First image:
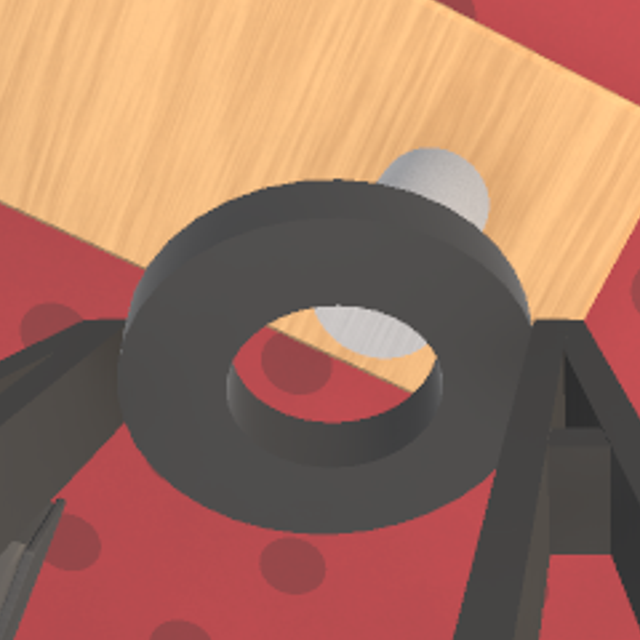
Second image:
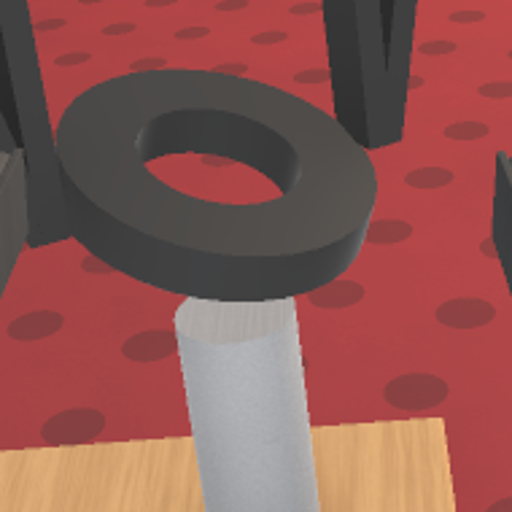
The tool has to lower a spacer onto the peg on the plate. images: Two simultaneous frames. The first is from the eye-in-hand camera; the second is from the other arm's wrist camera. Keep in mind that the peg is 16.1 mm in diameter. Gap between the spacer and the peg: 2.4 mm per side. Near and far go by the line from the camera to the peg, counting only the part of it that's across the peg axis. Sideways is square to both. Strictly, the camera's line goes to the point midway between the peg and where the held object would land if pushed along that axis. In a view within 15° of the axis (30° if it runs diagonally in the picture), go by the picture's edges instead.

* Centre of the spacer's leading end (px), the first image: (336, 346)
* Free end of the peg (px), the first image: (379, 294)
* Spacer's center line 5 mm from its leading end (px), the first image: (336, 377)
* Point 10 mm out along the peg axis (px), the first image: (360, 327)
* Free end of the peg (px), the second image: (234, 311)
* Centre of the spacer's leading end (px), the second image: (209, 199)
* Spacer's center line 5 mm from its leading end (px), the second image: (216, 167)
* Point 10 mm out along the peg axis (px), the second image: (225, 244)
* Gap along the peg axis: 16.6 mm
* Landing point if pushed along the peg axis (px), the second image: (225, 311)
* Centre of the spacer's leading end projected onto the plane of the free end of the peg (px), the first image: (370, 289)
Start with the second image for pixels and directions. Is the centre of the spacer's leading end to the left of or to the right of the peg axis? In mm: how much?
1.2 mm left
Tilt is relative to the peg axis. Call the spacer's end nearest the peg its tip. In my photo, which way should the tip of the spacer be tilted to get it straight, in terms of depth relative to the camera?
Toward the camera
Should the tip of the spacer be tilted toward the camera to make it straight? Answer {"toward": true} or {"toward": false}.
{"toward": true}
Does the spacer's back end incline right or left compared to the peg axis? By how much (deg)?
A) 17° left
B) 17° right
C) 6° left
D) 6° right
B
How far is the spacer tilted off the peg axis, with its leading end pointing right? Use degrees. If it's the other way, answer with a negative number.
-17
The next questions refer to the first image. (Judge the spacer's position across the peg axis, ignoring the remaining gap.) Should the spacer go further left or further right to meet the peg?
right
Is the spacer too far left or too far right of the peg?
left
